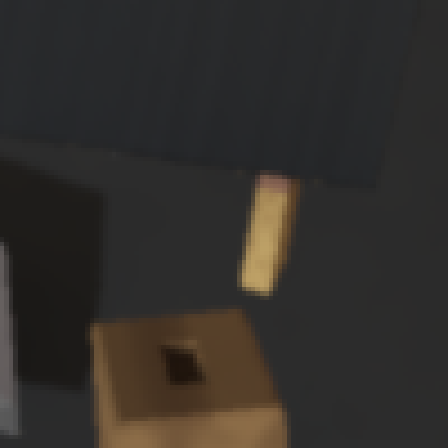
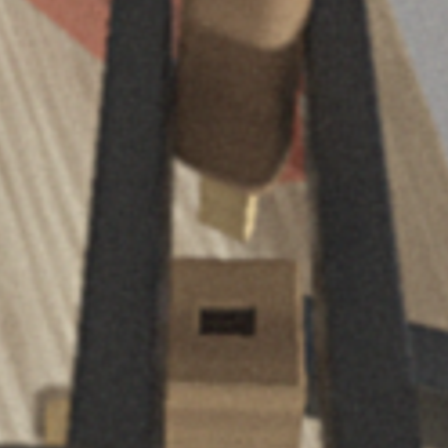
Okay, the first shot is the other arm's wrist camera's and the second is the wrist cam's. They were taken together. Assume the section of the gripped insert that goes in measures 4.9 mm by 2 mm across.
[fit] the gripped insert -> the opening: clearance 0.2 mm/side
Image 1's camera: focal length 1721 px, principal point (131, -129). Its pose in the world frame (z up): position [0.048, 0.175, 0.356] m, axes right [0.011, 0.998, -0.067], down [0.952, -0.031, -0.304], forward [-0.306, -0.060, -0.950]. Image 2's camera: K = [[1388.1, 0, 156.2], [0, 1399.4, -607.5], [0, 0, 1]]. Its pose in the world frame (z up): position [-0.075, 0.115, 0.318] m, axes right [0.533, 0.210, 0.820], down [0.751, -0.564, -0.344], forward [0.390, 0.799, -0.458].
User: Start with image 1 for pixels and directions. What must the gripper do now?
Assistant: Swing the gripped insert's rear end 11 deg left, pivoting on its tip. Twist it 24 deg counterclockwise, as seen from its rear end. Shift the gripped insert 5.6 mm left and 1.1 mm closer to the camera. Then push it straight in.

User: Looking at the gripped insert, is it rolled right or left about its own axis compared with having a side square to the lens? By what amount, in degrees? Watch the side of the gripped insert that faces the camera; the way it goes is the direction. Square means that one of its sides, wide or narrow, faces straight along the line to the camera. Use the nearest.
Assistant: Hard to tell from this view: probably between 22 deg left and 7 deg right. A closer look or another angle would help.

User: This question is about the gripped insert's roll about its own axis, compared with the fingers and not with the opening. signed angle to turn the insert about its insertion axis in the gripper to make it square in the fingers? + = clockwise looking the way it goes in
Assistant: -24°

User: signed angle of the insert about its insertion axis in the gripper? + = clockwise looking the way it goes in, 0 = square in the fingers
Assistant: +24°

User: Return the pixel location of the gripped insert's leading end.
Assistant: (263, 274)

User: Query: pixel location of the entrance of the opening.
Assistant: (183, 362)

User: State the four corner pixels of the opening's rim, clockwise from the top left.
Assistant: (159, 344), (194, 341), (207, 381), (171, 385)

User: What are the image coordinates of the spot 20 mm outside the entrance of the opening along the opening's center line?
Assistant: (171, 82)

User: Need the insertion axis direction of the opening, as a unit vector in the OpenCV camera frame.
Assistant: [0.04, 0.97, 0.23]

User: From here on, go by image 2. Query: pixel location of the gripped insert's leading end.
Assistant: (224, 225)

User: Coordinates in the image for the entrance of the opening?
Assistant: (226, 320)

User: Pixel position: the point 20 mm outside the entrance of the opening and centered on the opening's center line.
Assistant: (226, 215)

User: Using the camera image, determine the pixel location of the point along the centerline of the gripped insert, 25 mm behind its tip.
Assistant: (241, 33)

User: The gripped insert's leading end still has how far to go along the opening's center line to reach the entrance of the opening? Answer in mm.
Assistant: 5.8 mm

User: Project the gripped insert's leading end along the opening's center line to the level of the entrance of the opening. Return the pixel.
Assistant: (224, 254)

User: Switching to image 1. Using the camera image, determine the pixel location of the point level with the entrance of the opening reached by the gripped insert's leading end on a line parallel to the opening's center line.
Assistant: (265, 352)

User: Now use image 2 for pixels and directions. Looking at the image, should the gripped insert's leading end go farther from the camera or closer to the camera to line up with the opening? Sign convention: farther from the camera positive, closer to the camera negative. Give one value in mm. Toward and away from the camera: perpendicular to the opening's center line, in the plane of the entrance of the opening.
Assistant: -5.7

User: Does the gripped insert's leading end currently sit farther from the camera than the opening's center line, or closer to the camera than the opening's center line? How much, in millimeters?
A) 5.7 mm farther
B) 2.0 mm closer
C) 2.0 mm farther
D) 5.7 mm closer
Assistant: A
